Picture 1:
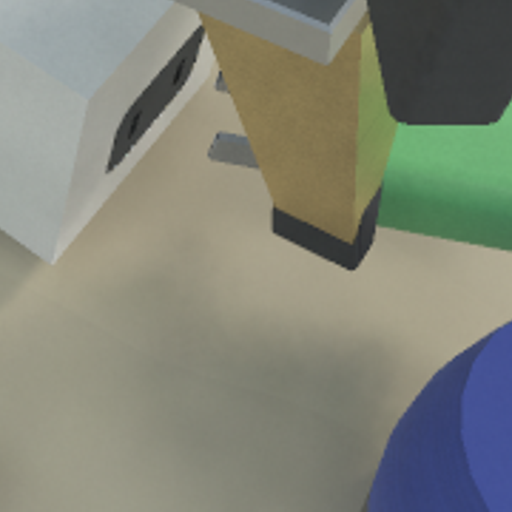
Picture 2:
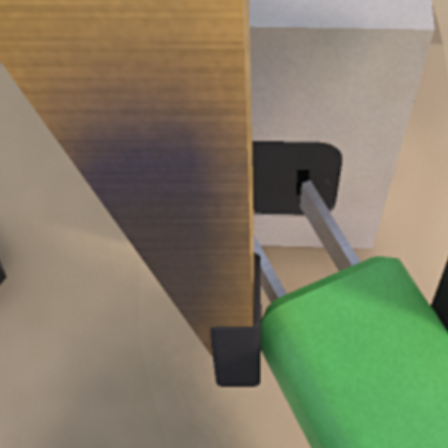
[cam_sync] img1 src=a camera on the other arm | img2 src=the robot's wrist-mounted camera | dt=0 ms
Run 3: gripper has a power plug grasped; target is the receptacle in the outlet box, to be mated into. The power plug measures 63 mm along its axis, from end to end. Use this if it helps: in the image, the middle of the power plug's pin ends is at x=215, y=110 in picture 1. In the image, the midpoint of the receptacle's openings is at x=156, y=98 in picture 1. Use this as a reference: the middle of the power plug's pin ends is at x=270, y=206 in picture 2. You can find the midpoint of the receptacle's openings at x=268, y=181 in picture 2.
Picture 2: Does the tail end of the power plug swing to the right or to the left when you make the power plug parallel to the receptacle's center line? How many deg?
Left, 28°
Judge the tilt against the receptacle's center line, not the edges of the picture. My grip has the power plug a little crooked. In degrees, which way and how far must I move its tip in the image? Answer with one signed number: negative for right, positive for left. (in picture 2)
-28°
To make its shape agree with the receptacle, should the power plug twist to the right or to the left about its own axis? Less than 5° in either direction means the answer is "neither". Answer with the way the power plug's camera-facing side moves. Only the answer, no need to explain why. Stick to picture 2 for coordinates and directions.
neither
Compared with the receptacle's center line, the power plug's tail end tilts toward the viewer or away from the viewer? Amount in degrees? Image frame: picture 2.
Away, 1°
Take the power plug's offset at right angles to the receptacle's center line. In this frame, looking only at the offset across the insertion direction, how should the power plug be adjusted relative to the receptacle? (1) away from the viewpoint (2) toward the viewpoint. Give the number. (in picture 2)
1
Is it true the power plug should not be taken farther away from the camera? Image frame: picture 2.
No
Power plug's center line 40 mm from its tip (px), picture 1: x=474, y=158
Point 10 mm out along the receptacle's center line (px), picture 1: x=209, y=133
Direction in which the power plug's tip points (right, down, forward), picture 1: [-0.98, -0.18, 0.05]
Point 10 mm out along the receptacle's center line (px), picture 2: x=265, y=228
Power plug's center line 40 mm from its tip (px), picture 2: x=391, y=415
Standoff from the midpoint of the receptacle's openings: 9.4 mm
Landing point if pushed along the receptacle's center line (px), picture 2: x=272, y=161
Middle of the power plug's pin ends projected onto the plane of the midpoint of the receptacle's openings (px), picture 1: x=164, y=77
